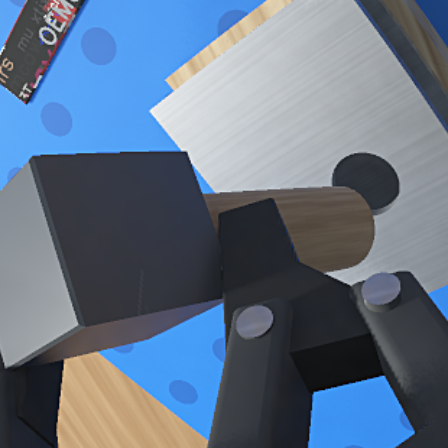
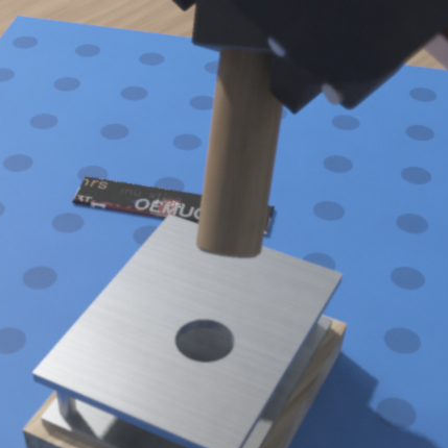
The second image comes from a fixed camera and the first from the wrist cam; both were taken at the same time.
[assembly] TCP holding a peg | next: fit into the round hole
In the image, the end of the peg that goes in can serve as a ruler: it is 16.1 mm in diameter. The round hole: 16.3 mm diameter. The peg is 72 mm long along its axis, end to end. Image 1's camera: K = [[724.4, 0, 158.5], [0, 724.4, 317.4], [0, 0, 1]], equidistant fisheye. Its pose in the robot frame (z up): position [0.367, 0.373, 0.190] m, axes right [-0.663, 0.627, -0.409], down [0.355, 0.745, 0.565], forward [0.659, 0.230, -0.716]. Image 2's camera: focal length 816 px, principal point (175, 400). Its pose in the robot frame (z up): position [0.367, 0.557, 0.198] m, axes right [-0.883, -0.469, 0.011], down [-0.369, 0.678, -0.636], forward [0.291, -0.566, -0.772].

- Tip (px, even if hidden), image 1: (343, 227)
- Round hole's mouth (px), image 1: (365, 184)
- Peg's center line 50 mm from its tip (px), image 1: (144, 253)
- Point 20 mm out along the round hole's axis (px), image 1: (348, 224)
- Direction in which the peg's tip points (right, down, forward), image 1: [0.76, -0.16, 0.63]
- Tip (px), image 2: (227, 252)
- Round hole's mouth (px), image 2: (204, 340)
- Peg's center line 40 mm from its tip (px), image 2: (251, 78)
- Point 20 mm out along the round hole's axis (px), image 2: (207, 285)
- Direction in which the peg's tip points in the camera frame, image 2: [-0.11, 0.94, 0.33]
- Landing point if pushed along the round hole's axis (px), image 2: (221, 336)
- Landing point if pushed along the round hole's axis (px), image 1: (369, 166)
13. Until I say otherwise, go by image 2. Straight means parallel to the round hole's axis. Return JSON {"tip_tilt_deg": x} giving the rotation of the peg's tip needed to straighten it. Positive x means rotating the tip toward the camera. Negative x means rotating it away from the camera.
{"tip_tilt_deg": -31}
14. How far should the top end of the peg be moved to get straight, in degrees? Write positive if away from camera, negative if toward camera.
-31°
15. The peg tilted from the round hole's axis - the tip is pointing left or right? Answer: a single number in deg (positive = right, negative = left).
-4
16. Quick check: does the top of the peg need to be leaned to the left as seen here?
Yes.
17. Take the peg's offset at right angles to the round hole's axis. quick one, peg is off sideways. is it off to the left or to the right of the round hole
to the right
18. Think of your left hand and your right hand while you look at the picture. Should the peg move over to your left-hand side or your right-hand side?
It should move over to the left-hand side.
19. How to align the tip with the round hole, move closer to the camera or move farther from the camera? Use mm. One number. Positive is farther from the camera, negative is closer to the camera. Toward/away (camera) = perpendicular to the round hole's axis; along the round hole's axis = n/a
-2
